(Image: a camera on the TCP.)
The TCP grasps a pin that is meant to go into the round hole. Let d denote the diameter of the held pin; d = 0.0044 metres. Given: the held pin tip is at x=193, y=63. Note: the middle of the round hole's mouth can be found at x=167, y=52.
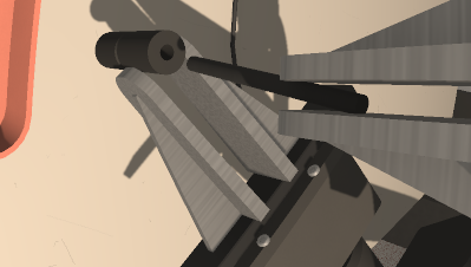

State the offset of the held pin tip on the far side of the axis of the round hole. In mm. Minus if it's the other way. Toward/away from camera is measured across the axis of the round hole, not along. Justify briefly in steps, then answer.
Tip at x=193, y=63, round hole at x=167, y=52
Gap along the axis ≈ 12.2 mm
Pushed straight in, it lands at x=170, y=61
Its miss has a component of 3.7 px to the far side
Scale that way ≈ 2.81 px/mm
Offset = 3.7 / 2.81 = 1.3 mm
Final answer: 1.3
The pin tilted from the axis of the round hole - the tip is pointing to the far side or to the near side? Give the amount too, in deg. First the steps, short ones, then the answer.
If it were straight, the pin would be seen about 35° from end-on
It's seen about 35° from end-on
Its rear end leans 35 - 35 = 0°
Final answer: 0°
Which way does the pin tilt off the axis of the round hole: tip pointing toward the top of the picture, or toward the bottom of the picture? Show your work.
Tip at x=193, y=63
50 mm back along its center line: x=329, y=97
If it were straight, that would be at x=331, y=74
The difference has a component of 22.7 px toward the bottom of the picture
At about 4.85 px/mm, that's 22.7 / 4.85 = 4.7 mm
Its rear end leans asin(4.7 / 50) = 5° that way, so its tip points toward the top of the picture
Final answer: Up
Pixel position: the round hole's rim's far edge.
x=173, y=52
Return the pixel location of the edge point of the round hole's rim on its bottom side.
x=166, y=60
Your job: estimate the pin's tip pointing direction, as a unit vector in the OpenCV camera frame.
[-0.61, -0.19, 0.77]
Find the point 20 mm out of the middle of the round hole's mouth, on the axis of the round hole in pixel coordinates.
x=206, y=54
